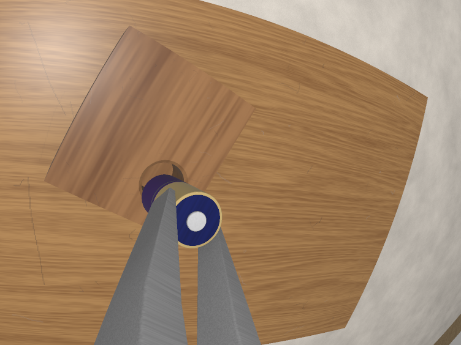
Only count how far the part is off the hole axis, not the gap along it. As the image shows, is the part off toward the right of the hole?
No

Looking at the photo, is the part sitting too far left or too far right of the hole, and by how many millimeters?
Too far left, 2.8 mm

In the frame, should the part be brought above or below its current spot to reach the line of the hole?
Above

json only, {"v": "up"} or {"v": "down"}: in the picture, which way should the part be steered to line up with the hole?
{"v": "up"}

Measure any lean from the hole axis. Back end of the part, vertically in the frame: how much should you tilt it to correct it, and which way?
8°, down

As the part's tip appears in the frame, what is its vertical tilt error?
Tip tilted down

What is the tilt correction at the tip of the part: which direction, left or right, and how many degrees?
Right, 4°

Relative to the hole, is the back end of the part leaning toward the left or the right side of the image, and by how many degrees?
Toward the right side, 4 degrees

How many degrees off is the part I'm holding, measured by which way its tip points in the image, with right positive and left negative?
-4°
